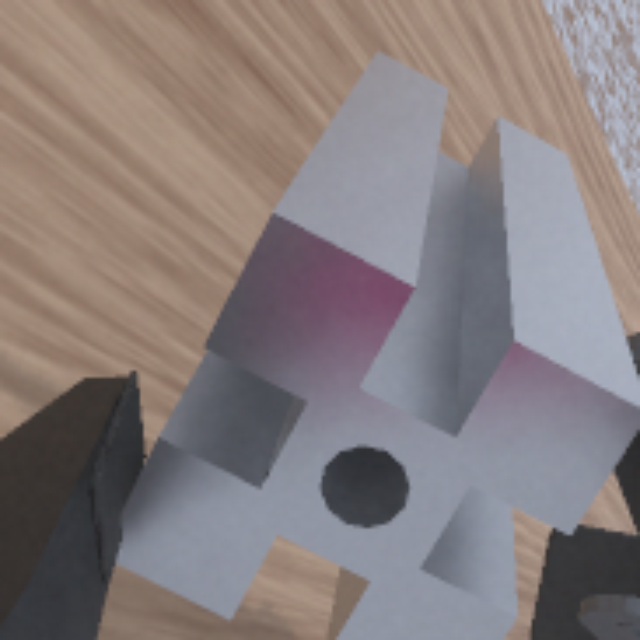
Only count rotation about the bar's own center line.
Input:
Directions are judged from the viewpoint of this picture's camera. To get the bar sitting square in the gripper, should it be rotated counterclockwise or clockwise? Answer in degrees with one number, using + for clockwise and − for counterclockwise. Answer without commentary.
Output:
-29.5
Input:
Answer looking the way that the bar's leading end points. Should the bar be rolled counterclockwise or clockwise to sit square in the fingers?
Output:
Counterclockwise
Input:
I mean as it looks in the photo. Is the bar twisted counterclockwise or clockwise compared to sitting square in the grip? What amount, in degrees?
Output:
Clockwise, 29.5 degrees
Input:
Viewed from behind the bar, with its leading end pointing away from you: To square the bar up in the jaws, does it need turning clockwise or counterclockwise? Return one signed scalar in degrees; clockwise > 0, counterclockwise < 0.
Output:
-29.5
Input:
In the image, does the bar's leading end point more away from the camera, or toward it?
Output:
Away
